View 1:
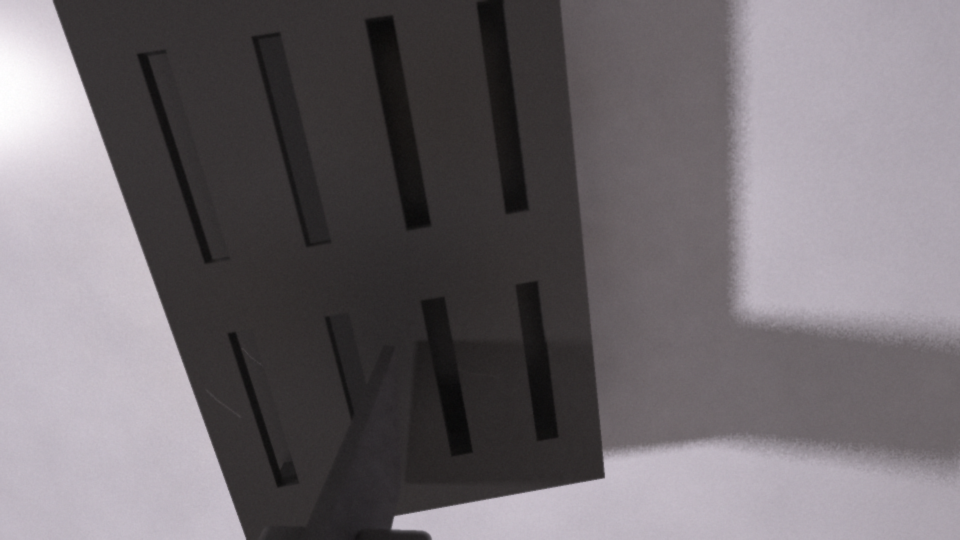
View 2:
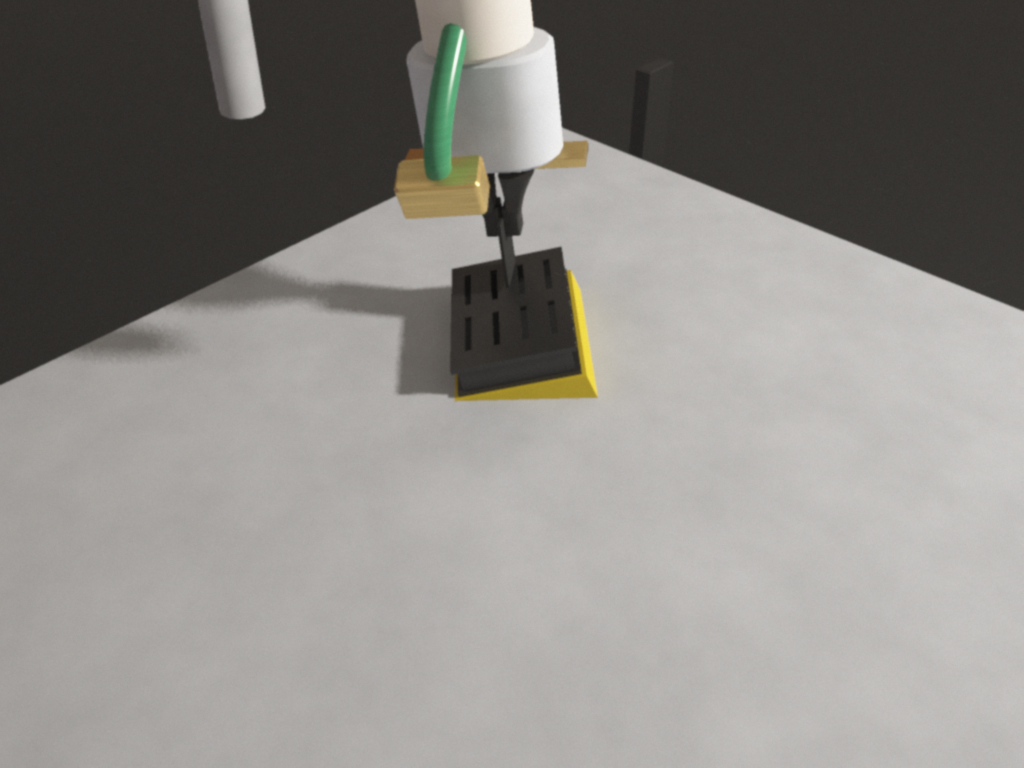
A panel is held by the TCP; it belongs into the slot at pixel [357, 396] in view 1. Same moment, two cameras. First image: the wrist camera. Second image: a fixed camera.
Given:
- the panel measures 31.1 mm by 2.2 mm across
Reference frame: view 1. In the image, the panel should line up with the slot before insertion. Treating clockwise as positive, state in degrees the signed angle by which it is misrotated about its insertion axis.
+9.9°
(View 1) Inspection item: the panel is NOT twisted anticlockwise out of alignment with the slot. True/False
True
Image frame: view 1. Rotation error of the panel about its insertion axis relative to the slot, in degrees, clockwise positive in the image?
+9.9
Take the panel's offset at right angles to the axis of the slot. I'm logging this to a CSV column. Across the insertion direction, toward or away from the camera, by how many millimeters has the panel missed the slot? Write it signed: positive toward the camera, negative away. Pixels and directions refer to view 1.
-2.7
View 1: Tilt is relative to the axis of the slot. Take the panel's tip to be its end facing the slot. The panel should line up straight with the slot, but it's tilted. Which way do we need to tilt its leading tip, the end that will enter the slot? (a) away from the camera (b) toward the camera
a
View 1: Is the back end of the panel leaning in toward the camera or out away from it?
away
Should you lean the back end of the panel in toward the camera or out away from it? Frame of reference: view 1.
toward
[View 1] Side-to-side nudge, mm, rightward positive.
-7.4 mm
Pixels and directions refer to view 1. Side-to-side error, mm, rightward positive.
7.4 mm
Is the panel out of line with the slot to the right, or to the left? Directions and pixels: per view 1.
right
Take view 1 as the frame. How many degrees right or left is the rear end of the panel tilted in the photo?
4.7° left.
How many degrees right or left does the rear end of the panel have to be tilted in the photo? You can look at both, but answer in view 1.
4.7° right.
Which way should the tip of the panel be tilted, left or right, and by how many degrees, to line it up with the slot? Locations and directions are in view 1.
Left, 4.7 degrees
